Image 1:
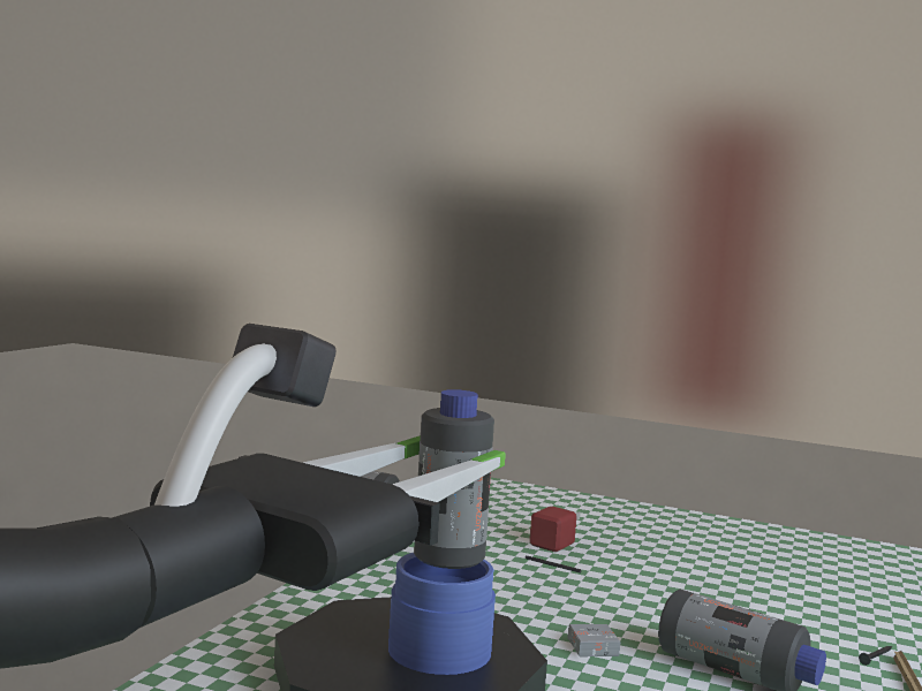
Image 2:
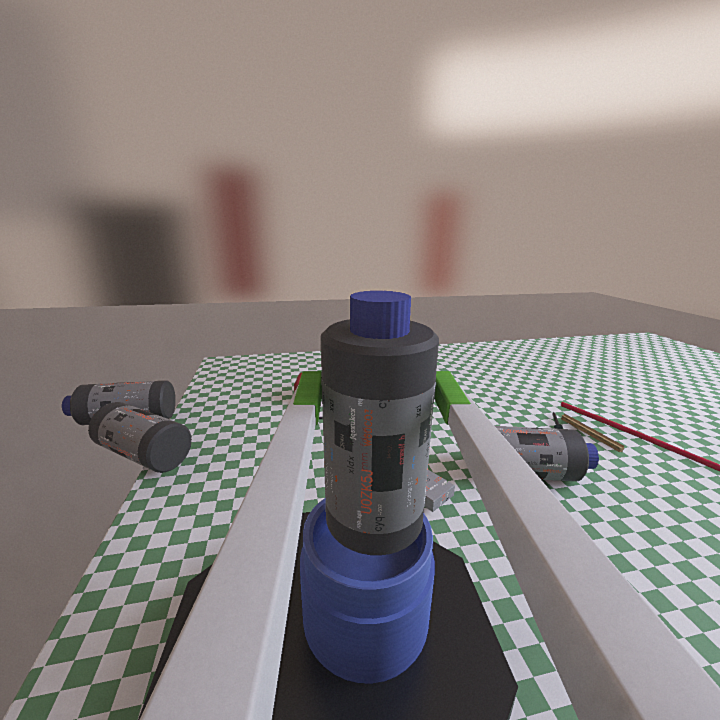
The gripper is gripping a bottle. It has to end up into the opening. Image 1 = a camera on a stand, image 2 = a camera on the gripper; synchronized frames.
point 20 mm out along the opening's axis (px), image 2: (368, 491)
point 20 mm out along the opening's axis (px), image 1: (447, 532)
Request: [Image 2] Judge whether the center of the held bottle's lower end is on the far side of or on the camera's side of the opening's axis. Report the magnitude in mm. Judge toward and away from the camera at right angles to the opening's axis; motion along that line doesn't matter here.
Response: camera's side, 0.2 mm
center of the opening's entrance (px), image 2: (367, 528)
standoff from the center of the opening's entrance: 6.2 mm
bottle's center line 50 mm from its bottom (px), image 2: (377, 415)
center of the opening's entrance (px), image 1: (445, 565)
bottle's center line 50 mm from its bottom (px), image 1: (454, 472)
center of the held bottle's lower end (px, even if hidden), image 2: (374, 518)
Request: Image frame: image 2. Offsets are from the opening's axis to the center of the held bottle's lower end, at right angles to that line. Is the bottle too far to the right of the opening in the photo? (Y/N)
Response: Y
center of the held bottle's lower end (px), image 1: (449, 556)
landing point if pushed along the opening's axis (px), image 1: (448, 567)
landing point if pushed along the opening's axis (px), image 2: (373, 529)
